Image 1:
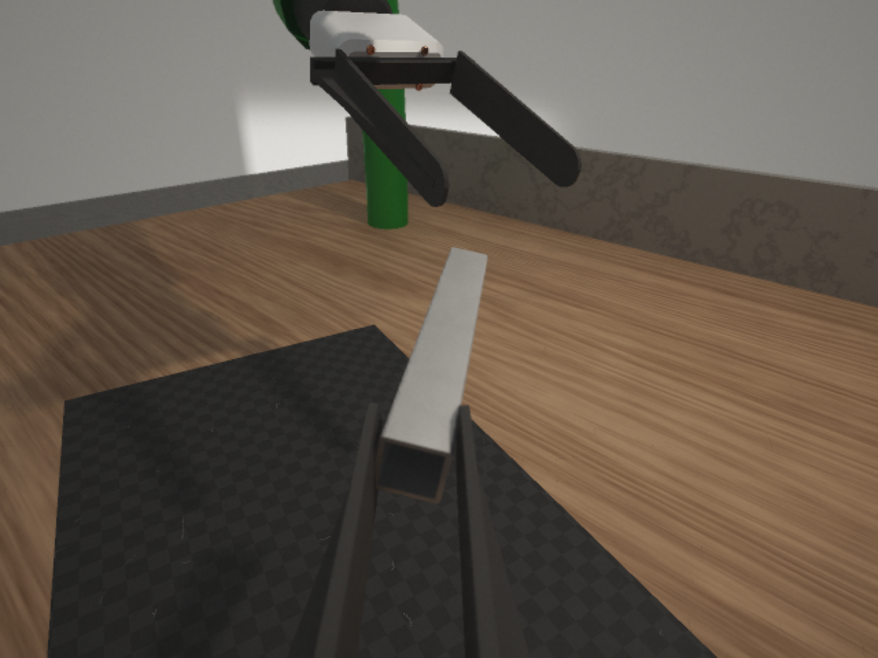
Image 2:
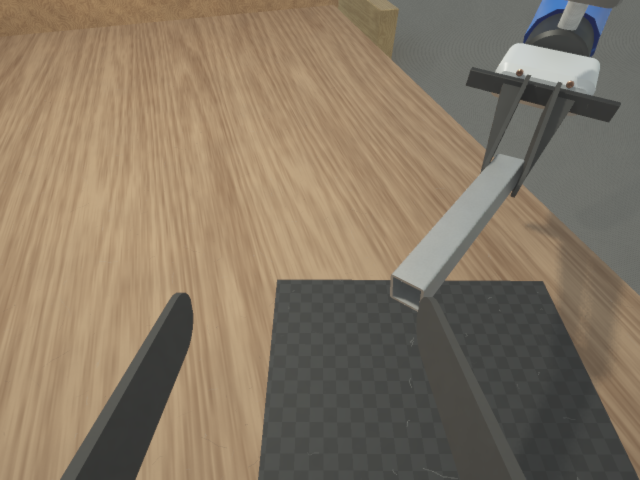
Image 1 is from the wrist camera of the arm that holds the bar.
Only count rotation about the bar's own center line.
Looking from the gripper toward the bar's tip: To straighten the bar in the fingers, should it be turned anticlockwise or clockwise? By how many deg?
9° anticlockwise
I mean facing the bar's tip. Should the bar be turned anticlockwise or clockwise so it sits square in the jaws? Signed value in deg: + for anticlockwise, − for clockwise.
-9
